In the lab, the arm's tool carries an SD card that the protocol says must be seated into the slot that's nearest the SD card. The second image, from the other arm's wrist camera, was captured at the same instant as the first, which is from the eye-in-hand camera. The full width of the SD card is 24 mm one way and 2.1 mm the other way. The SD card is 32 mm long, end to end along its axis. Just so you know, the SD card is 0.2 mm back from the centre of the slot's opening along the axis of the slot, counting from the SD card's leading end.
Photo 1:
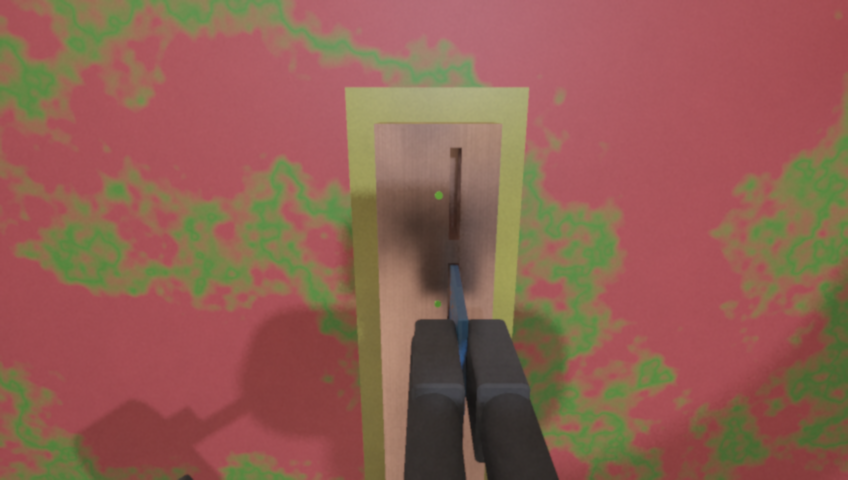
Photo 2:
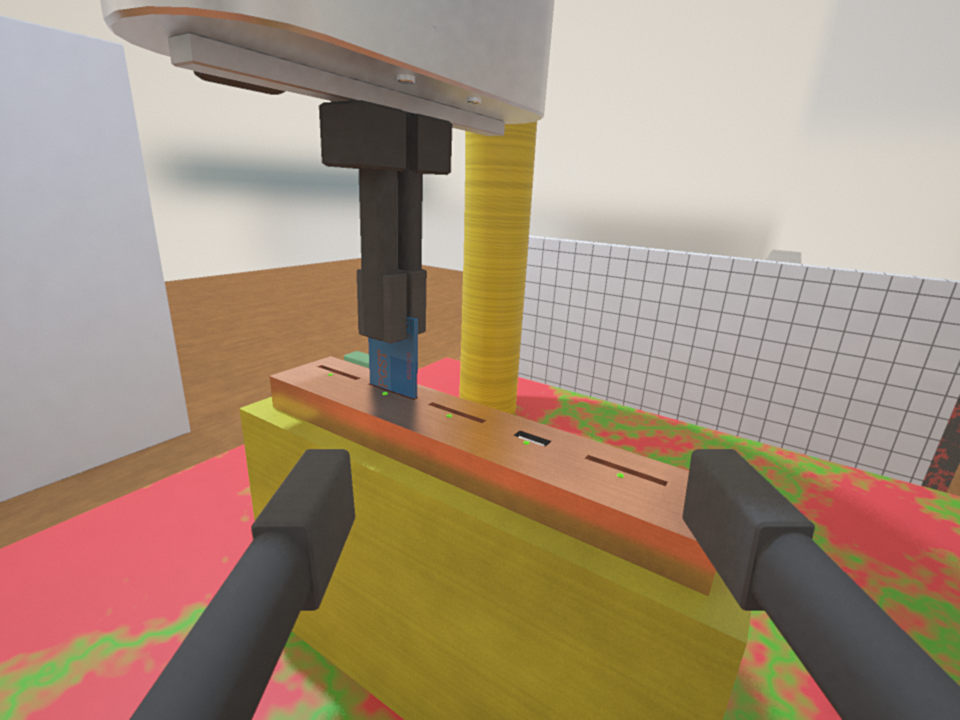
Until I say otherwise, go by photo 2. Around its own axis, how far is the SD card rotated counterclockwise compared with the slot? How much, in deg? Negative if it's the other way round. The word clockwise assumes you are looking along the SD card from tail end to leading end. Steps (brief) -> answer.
Across its leading end, its midline runs from (371, 382) to (415, 398)
Matched to the slot, that would run from (371, 382) to (415, 398)
So it's rolled about 0°
Answer: 0
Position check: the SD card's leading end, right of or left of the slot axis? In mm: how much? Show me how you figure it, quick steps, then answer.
Leading end at (393, 390), slot at (392, 390)
Gap along the axis ≈ 0.2 mm
Pushed straight in, it lands at (393, 390)
Its miss has a component of 0.6 px right
Scale that way ≈ 2.51 px/mm
Offset = 0.6 / 2.51 = 0.2 mm
Answer: Right, 0.2 mm
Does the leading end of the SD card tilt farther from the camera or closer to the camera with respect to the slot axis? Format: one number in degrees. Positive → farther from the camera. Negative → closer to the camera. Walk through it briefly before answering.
If it were straight, the SD card would be seen about 67° from end-on
It's seen about 66° from end-on
Its tail end leans 67 - 66 = 1° closer to the camera, so its leading end points farther from the camera
Answer: 1
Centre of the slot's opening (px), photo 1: (452, 303)
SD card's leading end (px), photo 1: (453, 304)
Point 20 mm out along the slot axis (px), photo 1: (457, 339)
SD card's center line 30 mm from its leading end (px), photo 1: (461, 364)
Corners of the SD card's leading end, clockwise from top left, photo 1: (450, 265), (458, 265), (456, 341), (449, 341)
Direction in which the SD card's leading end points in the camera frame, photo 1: [0.01, -0.29, 0.96]
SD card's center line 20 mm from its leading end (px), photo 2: (392, 343)
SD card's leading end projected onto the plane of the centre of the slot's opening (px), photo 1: (453, 304)
